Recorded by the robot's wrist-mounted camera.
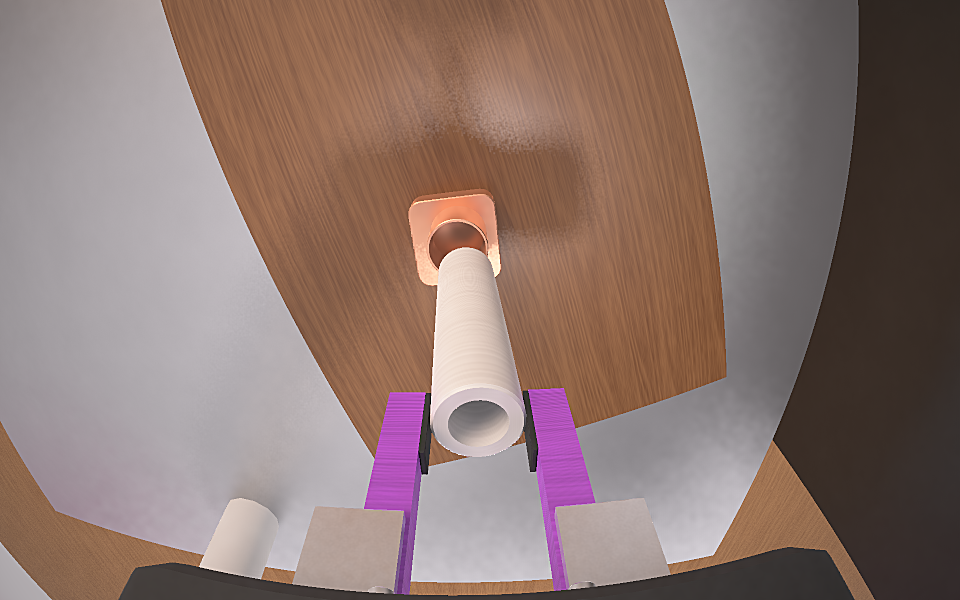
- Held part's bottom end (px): (465, 273)
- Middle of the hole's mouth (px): (457, 249)
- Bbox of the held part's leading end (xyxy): [438, 247, 493, 298]
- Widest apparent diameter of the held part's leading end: 55 px
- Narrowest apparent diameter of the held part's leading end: 50 px
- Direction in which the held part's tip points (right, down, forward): [-0.04, -0.41, 0.91]
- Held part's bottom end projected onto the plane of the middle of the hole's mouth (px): (465, 271)
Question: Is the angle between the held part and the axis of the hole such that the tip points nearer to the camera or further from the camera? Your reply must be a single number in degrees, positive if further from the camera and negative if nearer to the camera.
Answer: 0
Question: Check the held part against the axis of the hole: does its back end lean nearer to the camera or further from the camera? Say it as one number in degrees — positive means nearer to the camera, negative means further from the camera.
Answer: 0
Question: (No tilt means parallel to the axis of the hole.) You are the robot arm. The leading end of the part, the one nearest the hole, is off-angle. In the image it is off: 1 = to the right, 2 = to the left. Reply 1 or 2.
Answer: 2
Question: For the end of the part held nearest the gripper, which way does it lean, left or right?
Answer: right
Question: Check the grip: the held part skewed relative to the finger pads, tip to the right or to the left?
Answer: Left
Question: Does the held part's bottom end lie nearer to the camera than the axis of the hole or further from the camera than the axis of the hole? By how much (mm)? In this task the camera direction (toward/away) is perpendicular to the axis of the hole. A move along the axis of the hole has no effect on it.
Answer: Further, 12.5 mm
